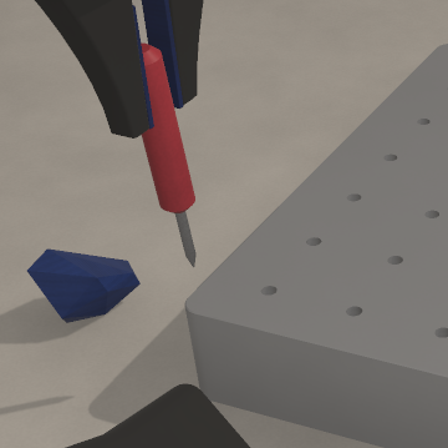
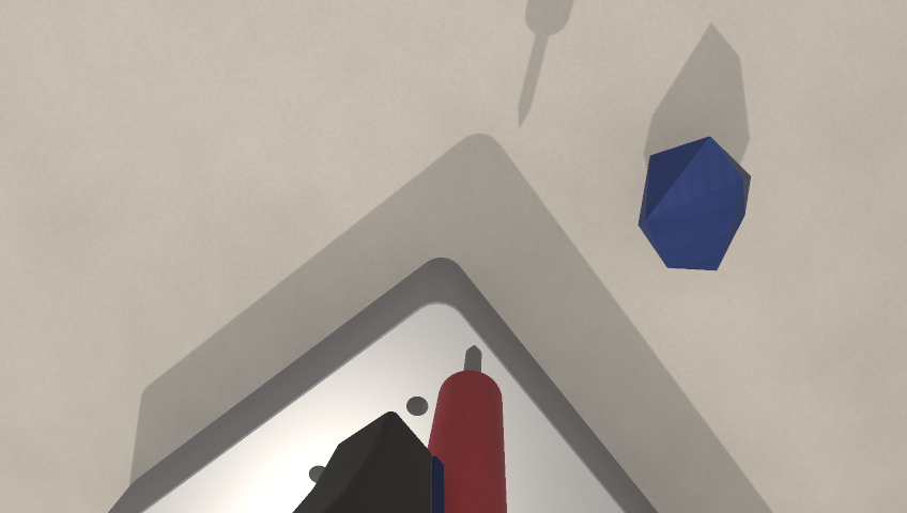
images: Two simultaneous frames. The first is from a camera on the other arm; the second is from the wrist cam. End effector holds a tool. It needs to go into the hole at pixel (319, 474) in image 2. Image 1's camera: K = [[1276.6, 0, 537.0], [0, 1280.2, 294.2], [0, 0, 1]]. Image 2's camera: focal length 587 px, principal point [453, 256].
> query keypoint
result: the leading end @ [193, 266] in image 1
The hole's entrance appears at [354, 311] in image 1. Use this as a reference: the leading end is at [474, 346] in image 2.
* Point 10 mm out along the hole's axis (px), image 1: [351, 278]
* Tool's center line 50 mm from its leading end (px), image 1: [151, 95]
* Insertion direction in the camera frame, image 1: [-0.02, 0.81, 0.59]
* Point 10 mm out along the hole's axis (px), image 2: [306, 510]
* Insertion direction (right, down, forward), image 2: [0.00, -0.27, 0.96]
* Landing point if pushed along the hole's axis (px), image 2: [473, 330]
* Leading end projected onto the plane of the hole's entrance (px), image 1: [197, 288]

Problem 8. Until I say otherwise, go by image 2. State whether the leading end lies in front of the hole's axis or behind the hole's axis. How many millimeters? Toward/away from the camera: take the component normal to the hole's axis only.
In front, 34.7 mm

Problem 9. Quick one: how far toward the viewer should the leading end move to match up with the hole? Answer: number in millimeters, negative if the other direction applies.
-34.7

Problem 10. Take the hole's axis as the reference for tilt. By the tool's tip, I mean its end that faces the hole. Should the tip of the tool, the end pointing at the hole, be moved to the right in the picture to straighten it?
No

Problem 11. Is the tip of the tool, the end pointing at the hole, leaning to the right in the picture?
Yes

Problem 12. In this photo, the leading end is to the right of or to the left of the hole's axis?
Right

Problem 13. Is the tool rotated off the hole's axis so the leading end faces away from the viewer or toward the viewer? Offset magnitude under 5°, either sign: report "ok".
ok
